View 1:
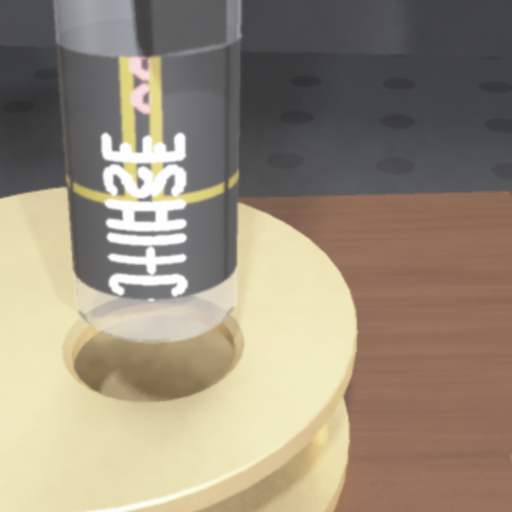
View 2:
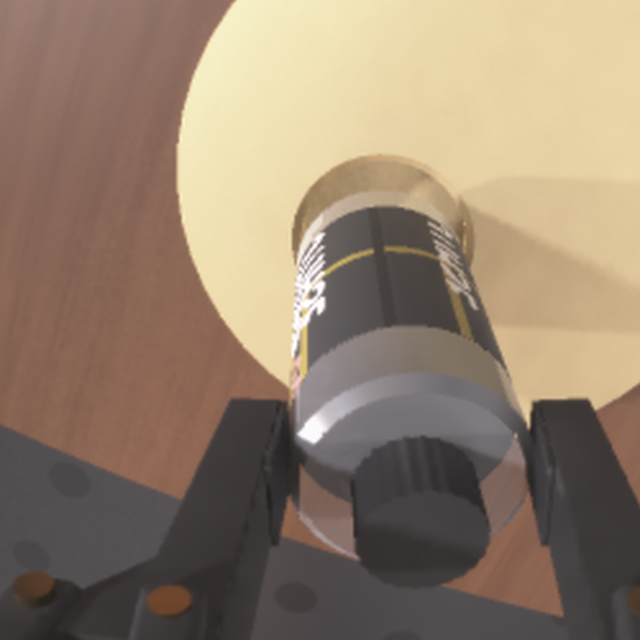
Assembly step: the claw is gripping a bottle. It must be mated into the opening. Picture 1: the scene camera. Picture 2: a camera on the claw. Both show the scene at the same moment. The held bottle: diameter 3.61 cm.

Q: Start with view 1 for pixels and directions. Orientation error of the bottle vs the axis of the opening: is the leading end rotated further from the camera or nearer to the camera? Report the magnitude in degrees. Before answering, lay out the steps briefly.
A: If it were straight, the bottle would be seen about 56° from end-on
It's seen about 62° from end-on
Its tail end leans 62 - 56 = 6° further from the camera, so its leading end points nearer to the camera
Answer: nearer, 6 degrees

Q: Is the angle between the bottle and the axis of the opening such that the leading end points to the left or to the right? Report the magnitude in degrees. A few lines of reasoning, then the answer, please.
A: Leading end at (156, 306)
50 mm back along its center line: (149, 88)
If it were straight, that would be at (141, 97)
The difference has a component of 9.1 px to the right
At about 5.03 px/mm, that's 9.1 / 5.03 = 1.8 mm
Its tail end leans asin(1.8 / 50) = 2° that way, so its leading end points to the left
Answer: left, 2 degrees
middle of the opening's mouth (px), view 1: (153, 342)
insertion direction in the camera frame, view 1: [0.05, 0.84, 0.55]
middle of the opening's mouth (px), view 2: (382, 243)
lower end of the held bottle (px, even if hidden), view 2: (379, 264)
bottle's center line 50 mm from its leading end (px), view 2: (399, 389)
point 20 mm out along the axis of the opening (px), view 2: (380, 276)
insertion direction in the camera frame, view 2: [0.00, -0.27, 0.96]
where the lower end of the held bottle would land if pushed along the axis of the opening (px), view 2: (381, 248)
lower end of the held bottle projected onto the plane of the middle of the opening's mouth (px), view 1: (158, 342)

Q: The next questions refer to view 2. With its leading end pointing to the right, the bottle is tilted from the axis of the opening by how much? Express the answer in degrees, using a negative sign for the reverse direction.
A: -6

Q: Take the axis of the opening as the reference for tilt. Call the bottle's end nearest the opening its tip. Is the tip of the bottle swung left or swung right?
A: It's swung left.
